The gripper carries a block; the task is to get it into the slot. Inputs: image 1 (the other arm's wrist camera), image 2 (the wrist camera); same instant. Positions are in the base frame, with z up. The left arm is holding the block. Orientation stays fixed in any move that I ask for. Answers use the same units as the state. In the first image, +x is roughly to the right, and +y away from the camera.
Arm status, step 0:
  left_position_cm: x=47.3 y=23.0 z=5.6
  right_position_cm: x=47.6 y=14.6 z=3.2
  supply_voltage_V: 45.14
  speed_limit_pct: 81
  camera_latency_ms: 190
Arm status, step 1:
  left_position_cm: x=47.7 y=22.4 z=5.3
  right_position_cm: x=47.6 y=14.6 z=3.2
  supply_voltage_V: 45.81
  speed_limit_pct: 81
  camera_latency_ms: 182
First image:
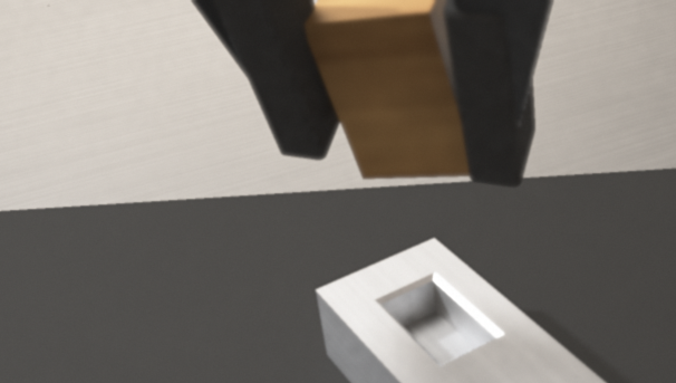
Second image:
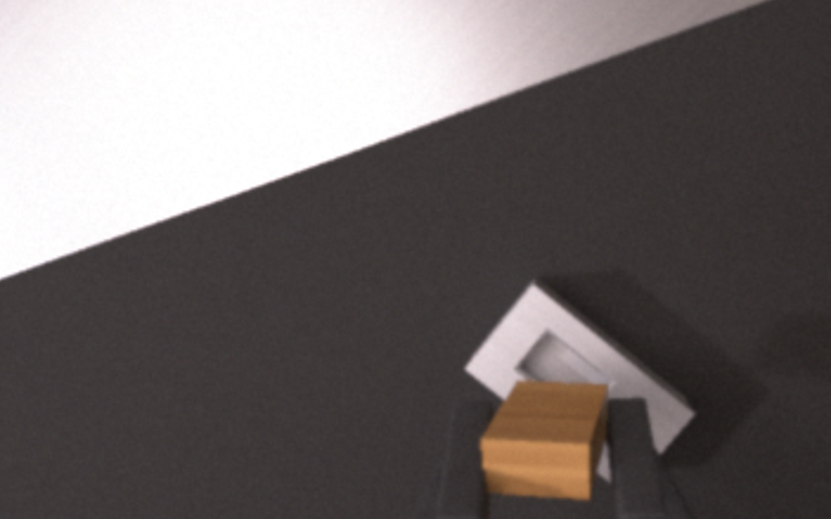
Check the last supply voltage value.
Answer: 45.81 V

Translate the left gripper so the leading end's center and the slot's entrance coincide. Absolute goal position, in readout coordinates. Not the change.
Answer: x=47.7 y=22.3 z=2.0

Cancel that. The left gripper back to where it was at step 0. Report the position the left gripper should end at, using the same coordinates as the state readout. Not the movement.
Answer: x=47.3 y=23.0 z=5.6
